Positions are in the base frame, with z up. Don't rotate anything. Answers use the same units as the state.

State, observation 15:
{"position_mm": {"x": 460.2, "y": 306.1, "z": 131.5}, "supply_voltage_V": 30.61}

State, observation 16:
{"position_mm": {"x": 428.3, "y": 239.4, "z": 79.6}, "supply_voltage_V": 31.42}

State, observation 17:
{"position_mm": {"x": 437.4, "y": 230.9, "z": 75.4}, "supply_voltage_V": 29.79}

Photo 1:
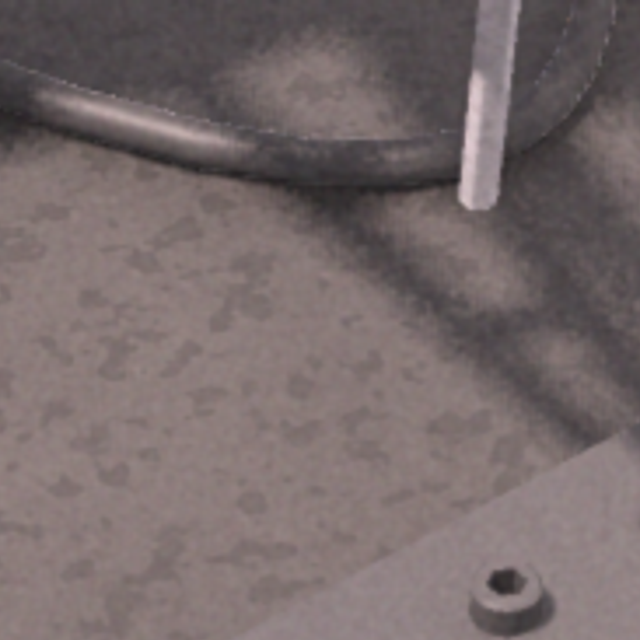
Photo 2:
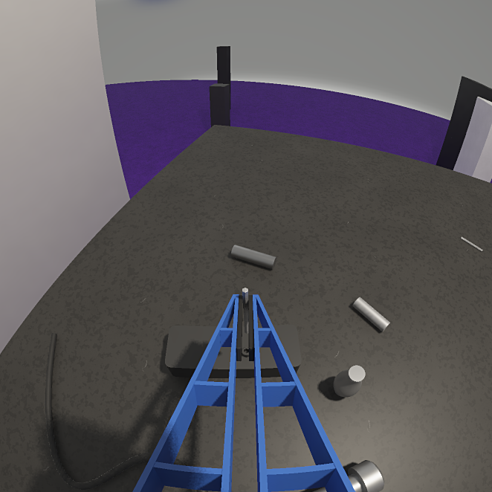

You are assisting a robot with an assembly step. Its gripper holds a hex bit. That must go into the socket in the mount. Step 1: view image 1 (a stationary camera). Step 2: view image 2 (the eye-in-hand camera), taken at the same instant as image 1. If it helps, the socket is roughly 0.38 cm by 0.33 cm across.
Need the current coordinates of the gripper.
{"x": 437.4, "y": 230.9, "z": 75.4}
